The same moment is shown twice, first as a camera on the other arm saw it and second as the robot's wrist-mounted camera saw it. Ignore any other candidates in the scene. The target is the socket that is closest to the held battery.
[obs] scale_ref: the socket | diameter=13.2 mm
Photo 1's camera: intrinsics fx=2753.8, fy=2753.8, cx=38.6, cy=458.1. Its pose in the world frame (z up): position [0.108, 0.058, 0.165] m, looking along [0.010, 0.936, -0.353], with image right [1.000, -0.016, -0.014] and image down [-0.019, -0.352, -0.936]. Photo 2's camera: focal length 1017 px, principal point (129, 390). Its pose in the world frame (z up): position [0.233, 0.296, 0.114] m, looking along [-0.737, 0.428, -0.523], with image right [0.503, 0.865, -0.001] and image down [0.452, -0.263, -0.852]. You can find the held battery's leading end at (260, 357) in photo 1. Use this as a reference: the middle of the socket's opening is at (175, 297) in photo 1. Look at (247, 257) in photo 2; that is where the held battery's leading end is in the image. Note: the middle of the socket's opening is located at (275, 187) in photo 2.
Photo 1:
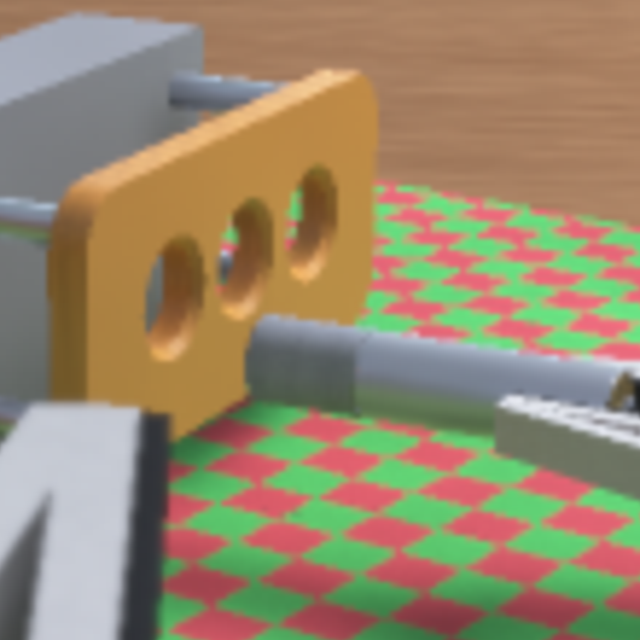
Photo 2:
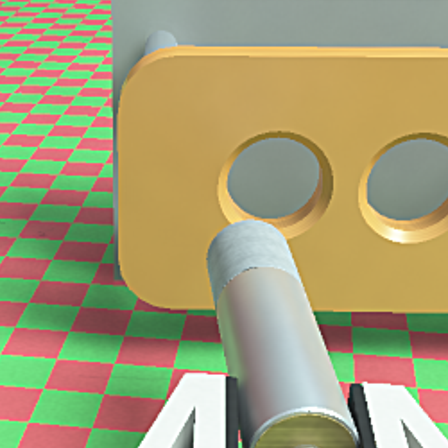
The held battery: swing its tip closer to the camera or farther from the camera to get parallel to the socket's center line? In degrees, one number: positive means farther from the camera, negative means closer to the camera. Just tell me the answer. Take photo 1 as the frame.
3

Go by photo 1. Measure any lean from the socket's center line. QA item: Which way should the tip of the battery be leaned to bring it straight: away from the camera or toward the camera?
The tip should be leaned 3° away from the camera.

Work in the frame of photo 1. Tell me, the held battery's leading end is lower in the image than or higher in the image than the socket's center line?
lower

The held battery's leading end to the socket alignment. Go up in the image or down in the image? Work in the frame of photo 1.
up

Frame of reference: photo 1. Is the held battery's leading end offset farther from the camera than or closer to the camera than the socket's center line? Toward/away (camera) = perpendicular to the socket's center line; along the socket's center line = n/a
closer

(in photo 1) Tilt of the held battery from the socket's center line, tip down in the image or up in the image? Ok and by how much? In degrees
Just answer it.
down, 1 degree

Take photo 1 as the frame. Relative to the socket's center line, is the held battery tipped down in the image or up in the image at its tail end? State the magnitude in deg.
up, 1 degree
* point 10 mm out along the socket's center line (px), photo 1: (248, 309)
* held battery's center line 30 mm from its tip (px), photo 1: (500, 394)
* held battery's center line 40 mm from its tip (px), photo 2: (297, 434)
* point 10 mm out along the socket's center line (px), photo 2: (282, 215)
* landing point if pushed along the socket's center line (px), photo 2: (241, 216)
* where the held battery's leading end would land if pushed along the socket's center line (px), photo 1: (157, 340)
